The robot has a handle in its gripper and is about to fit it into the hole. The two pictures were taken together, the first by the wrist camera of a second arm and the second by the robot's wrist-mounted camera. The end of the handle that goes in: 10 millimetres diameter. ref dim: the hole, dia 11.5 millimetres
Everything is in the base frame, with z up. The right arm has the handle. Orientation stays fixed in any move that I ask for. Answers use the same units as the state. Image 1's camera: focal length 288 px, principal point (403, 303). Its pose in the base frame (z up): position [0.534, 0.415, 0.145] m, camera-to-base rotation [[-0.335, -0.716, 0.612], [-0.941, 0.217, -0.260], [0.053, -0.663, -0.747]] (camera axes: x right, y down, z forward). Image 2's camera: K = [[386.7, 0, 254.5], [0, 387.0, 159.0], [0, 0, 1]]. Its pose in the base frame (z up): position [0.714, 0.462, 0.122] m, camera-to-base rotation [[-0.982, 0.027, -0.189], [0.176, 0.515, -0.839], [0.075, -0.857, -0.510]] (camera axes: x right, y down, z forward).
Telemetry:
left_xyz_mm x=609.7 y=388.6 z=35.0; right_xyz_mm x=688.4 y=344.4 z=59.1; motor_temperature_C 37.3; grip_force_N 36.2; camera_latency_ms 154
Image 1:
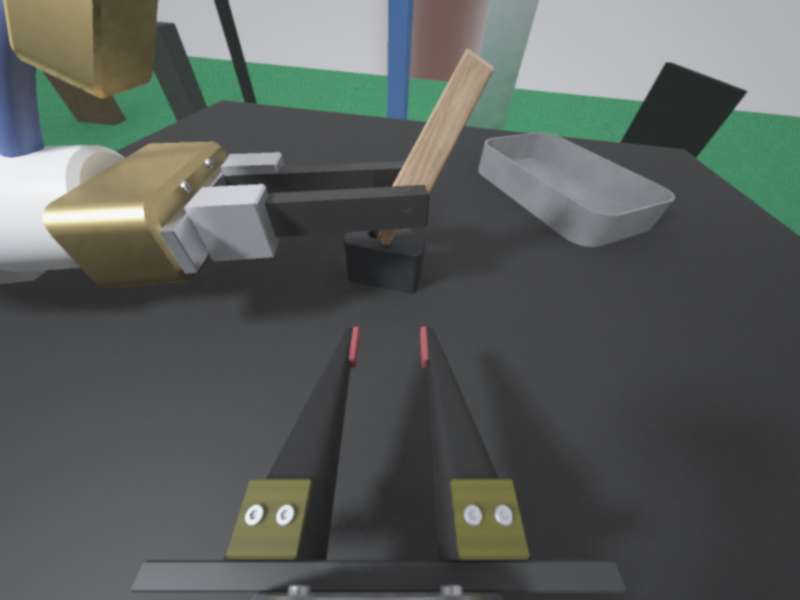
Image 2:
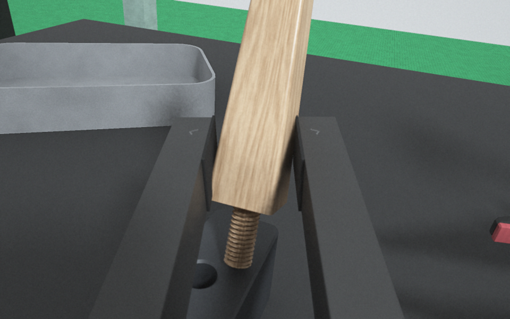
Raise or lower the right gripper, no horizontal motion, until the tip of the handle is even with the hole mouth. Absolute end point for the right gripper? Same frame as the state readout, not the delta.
x=688.4 y=344.4 z=56.9
